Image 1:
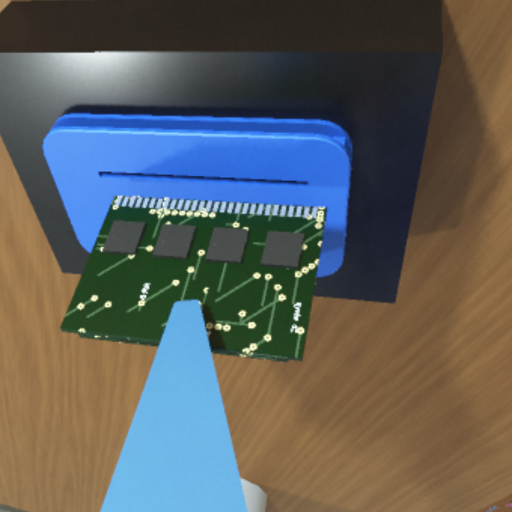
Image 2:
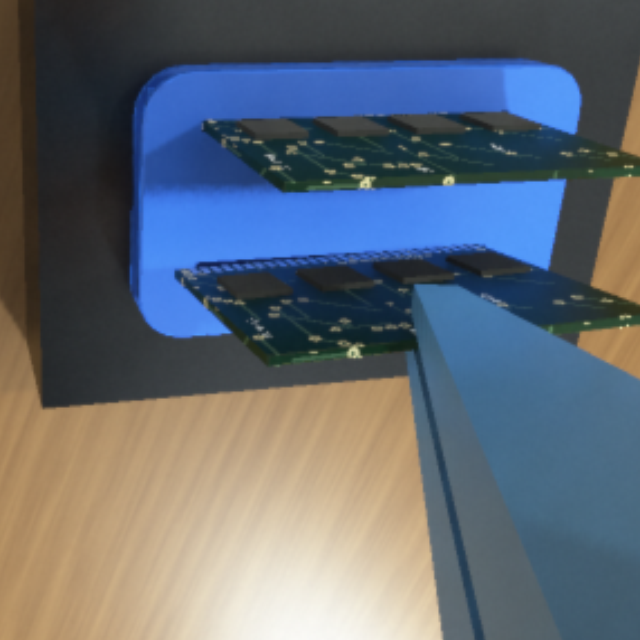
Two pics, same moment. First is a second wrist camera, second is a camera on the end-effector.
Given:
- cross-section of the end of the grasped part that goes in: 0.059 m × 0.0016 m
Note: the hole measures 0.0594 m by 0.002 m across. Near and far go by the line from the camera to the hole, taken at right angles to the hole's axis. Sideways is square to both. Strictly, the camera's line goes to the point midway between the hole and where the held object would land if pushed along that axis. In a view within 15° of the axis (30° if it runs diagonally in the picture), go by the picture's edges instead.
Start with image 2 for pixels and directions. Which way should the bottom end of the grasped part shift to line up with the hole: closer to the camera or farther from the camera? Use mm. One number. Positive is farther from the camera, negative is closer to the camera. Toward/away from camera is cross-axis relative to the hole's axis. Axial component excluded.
6.2
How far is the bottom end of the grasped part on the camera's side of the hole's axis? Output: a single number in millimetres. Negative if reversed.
6.2
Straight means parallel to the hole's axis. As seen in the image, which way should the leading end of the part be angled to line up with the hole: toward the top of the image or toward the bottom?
top
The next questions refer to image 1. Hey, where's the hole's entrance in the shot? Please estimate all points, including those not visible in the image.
[198, 179]
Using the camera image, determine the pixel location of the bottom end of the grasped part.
[216, 202]
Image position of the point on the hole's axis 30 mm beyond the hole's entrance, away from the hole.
[170, 257]
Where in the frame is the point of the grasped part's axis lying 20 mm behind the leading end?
[199, 261]
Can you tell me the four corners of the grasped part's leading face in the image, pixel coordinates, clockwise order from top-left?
[117, 194], [323, 206], [323, 210], [119, 198]
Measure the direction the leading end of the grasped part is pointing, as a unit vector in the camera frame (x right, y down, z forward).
[0.22, -0.84, 0.50]
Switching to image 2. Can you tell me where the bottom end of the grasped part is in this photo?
[330, 259]
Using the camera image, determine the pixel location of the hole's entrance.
[344, 258]
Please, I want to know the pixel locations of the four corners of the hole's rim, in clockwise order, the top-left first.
[198, 262], [483, 245], [481, 254], [197, 272]
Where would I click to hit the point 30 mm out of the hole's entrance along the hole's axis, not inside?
[425, 324]
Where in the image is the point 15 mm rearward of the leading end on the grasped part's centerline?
[370, 281]
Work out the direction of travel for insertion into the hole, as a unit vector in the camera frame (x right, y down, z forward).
[-0.19, -0.35, 0.92]
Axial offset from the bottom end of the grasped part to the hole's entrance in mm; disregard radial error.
6.3 mm
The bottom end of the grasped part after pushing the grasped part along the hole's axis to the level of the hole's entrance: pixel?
[316, 248]
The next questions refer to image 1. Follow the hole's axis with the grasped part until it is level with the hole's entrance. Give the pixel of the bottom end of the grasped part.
[221, 187]
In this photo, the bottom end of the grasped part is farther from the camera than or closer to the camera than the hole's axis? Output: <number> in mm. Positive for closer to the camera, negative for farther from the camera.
0.0
